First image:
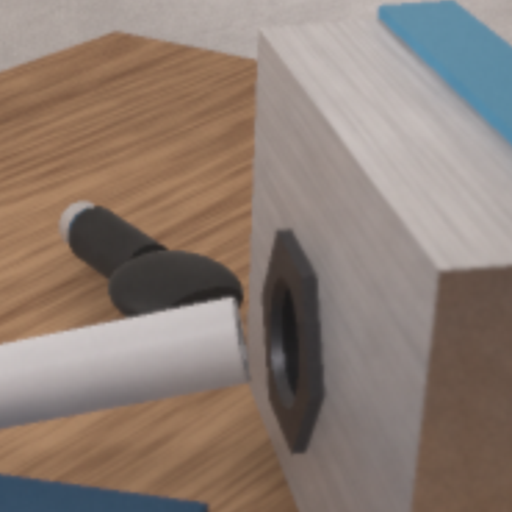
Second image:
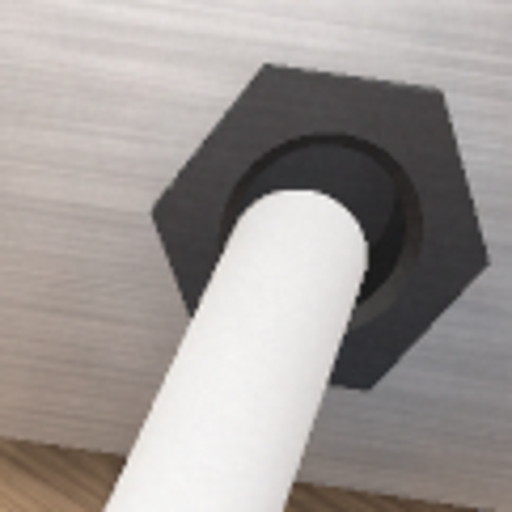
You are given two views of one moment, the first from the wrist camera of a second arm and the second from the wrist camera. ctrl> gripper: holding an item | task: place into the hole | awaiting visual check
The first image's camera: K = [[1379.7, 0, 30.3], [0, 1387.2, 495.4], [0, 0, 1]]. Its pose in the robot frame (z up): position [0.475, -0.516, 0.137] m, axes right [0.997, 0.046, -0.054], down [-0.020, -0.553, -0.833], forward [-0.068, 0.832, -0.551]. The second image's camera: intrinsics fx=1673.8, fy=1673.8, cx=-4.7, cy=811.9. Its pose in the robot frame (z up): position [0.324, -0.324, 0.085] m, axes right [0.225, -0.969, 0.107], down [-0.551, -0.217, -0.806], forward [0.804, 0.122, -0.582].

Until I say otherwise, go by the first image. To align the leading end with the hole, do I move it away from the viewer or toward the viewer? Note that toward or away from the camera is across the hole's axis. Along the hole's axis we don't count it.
Toward
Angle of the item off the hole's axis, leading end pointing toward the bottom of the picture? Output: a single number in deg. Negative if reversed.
-6.6
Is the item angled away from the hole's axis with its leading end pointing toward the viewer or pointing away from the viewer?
Toward
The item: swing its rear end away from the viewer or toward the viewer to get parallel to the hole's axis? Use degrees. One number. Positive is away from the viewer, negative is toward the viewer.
-15.0
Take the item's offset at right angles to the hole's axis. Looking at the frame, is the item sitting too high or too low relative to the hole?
Too high
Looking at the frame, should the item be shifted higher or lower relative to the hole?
Lower
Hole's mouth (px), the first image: (283, 342)
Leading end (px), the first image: (241, 340)
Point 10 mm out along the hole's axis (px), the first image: (219, 347)
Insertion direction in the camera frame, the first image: [1.00, -0.08, 0.02]
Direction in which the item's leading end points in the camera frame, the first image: [0.95, -0.16, -0.25]
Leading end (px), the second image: (297, 255)
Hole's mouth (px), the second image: (319, 238)
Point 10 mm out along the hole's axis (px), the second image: (323, 268)
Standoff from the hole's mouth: 6 mm
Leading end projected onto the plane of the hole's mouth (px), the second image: (295, 237)
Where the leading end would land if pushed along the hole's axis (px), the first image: (280, 337)
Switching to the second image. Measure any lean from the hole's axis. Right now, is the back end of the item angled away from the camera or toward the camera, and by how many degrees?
Away from the camera, 9.2 degrees
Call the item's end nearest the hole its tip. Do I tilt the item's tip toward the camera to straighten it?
No.
